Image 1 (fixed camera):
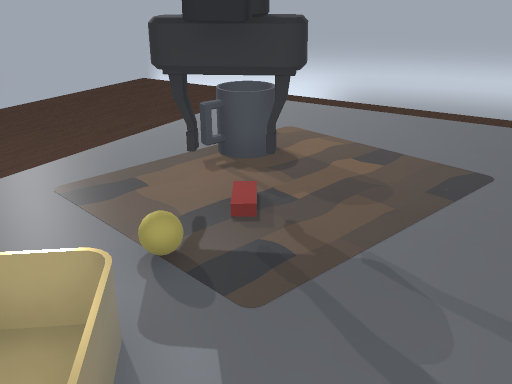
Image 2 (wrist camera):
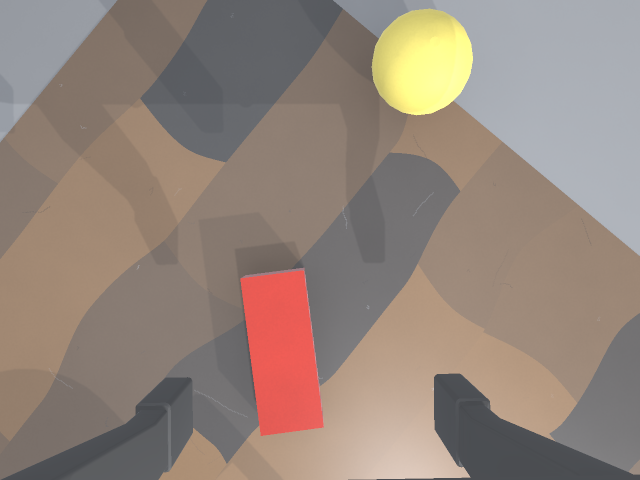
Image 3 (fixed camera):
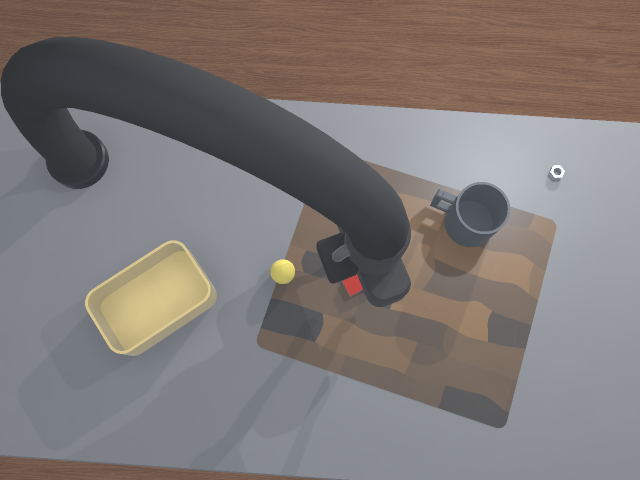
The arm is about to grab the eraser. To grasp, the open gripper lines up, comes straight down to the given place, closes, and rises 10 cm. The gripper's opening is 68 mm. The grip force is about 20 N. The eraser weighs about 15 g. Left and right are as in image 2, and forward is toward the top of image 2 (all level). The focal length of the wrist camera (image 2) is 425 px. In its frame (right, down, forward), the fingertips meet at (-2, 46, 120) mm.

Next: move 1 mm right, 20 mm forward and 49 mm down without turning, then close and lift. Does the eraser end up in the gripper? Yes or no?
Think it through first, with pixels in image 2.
Open fingertips: (229, 307) and (400, 305)
Their height above the table: 6 mm
Way in: clear.
The fingers overlap it by 7 mm from their tips.
Width at the pads: 25 mm
Once gripped, the pads press on it about 5° from head-on.
Weight: about 15 g
Center of mass: (283, 348), 17 mm horizontally from the middle of where it's gripped
The pads can hold that.
Answer: Yes

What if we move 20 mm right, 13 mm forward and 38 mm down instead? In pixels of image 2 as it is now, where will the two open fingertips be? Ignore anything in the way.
(276, 330) and (458, 328)

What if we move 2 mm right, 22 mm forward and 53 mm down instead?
(233, 299) and (400, 297)

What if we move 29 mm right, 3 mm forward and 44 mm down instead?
(300, 352) and (475, 350)

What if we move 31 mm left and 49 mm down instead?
(149, 357) and (322, 355)

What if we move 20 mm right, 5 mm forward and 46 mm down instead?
(276, 346) and (450, 343)
